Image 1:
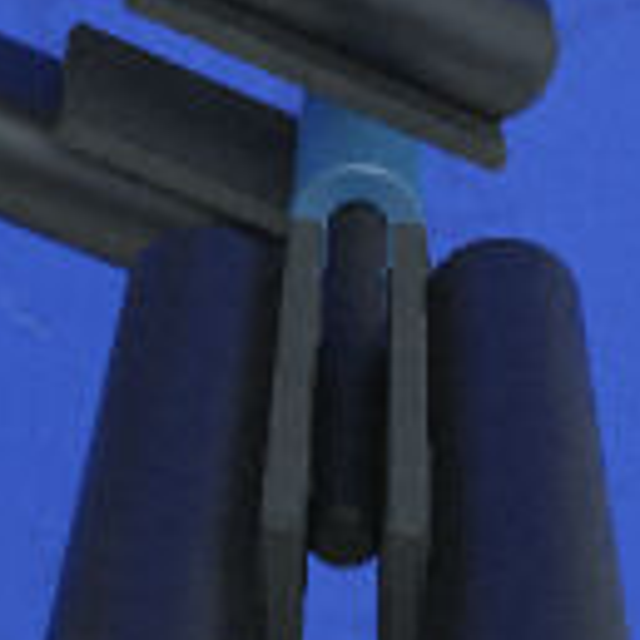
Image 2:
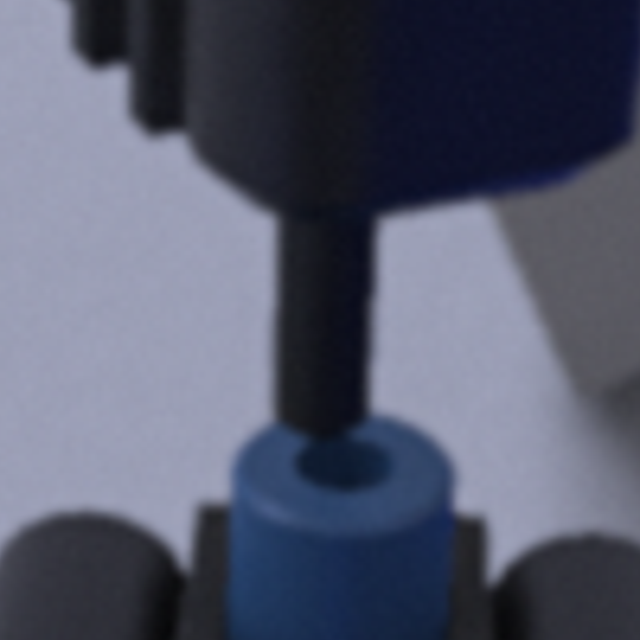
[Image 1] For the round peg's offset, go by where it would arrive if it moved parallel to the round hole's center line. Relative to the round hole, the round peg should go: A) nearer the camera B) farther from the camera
B
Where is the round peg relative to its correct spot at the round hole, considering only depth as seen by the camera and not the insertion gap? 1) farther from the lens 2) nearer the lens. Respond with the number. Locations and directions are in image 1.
2
